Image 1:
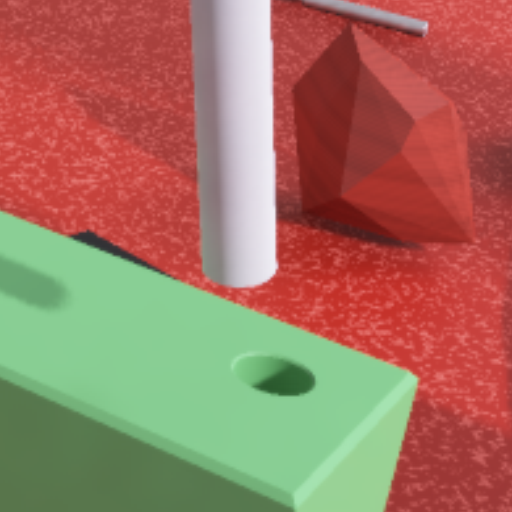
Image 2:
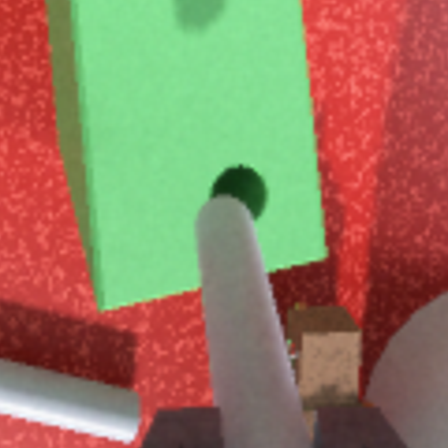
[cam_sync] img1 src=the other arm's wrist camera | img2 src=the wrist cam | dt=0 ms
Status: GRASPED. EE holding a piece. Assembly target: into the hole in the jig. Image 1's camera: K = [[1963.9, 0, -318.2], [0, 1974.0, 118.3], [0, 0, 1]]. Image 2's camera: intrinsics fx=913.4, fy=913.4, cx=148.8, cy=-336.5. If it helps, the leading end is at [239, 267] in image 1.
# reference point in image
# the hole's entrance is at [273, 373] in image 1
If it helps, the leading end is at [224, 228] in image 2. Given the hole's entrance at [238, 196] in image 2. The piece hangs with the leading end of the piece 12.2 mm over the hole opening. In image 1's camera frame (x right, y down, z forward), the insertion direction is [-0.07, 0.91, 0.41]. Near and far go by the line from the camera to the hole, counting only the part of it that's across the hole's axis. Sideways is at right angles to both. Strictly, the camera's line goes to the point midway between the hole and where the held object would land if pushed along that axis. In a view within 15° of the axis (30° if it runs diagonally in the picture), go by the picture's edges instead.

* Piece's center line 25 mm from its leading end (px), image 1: [230, 26]
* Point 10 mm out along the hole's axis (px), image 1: [294, 282]
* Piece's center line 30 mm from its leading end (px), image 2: [253, 387]
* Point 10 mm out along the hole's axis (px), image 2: [264, 240]
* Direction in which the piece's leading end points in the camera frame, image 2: [0.00, 0.18, 0.98]
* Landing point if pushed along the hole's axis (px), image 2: [196, 175]
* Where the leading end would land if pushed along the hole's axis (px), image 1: [214, 379]

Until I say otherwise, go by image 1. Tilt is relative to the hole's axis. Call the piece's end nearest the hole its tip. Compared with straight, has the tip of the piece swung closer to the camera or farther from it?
farther

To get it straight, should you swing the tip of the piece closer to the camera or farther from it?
closer

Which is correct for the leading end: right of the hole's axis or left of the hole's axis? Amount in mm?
Left, 5.2 mm

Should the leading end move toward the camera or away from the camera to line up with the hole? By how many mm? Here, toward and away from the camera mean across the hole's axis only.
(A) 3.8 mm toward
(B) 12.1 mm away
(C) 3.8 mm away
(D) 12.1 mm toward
C

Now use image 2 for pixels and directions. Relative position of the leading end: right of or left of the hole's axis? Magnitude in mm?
Left, 3.3 mm

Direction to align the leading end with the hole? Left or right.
Right
